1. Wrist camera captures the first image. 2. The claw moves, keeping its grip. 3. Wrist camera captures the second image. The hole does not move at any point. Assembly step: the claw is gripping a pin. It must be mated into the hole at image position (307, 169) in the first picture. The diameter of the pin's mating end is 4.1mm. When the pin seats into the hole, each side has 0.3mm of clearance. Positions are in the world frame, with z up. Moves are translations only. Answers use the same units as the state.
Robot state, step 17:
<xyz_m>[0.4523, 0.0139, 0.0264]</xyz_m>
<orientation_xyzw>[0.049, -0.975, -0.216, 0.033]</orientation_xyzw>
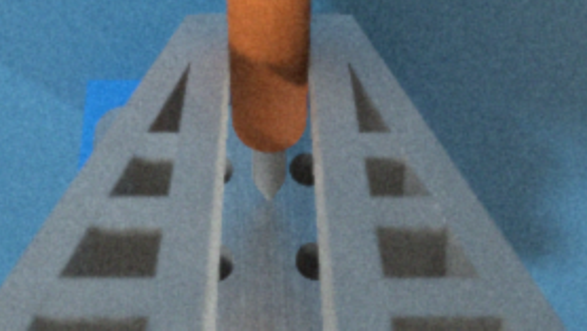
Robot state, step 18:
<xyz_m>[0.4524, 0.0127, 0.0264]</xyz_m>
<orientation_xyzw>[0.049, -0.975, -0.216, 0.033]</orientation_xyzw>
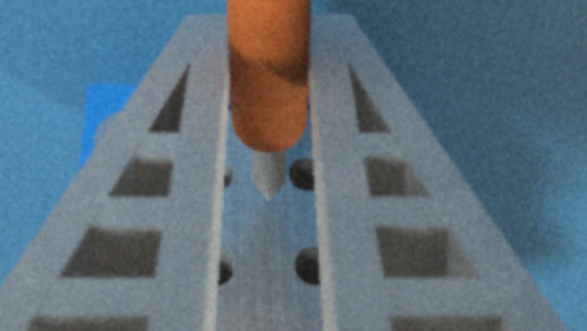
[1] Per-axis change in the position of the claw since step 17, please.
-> [0.0001, -0.0012, 0.0000]

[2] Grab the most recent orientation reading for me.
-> [0.049, -0.975, -0.216, 0.033]
